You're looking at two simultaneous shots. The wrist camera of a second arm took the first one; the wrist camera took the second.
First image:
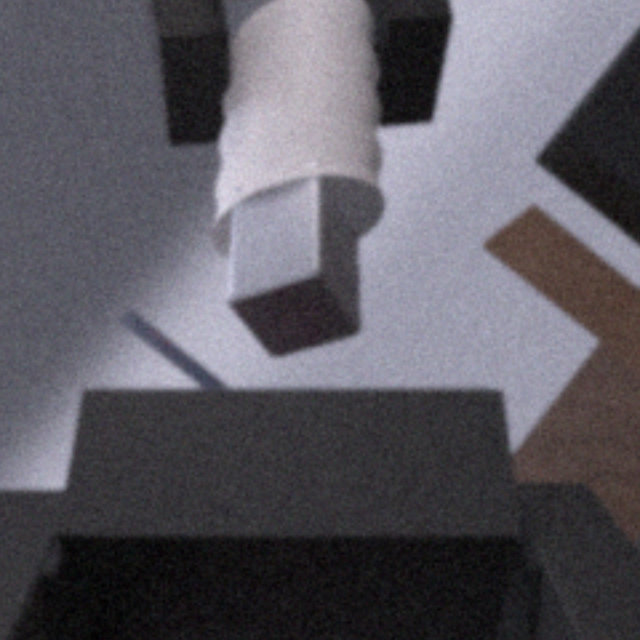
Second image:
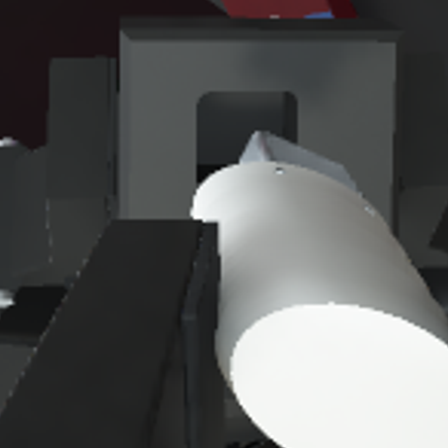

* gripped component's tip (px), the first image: x=294, y=319
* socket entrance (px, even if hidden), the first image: x=274, y=487
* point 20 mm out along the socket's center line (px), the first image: x=280, y=352
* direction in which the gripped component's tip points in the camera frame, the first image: [0.00, 0.79, -0.62]
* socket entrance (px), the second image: x=247, y=140
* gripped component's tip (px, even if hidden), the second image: x=279, y=193
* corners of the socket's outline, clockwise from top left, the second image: x=197, y=91, x=298, y=91, x=296, y=188, x=196, y=190
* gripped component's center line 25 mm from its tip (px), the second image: x=306, y=257
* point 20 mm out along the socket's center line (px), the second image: x=262, y=172
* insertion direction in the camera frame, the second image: [-0.22, -0.11, 0.97]
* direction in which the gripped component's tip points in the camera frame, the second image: [-0.22, -0.15, 0.96]
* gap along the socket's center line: 23.8 mm
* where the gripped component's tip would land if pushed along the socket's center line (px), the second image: x=259, y=153
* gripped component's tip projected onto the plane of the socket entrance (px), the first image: x=290, y=478

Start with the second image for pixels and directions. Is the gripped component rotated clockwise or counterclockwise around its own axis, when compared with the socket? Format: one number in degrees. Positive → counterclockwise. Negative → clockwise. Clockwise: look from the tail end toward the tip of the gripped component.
-25

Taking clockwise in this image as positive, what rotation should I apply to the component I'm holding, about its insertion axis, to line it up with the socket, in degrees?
-25°

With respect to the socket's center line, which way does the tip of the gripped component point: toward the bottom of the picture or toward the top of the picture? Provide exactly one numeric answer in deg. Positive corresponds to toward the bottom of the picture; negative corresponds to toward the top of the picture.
-2

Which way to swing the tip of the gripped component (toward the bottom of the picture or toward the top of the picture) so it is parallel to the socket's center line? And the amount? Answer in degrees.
down, 2 degrees

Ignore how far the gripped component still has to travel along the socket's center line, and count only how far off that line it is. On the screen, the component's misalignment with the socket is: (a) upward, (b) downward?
(b) downward

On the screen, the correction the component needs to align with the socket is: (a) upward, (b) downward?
(a) upward

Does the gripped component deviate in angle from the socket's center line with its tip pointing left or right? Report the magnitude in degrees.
0 degrees

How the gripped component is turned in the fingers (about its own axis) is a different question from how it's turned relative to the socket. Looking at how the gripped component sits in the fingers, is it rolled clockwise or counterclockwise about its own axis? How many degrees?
clockwise, 27 degrees

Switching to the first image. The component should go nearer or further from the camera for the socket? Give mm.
Further, 2.0 mm.

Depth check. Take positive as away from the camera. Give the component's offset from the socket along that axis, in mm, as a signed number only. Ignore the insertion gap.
-2.0
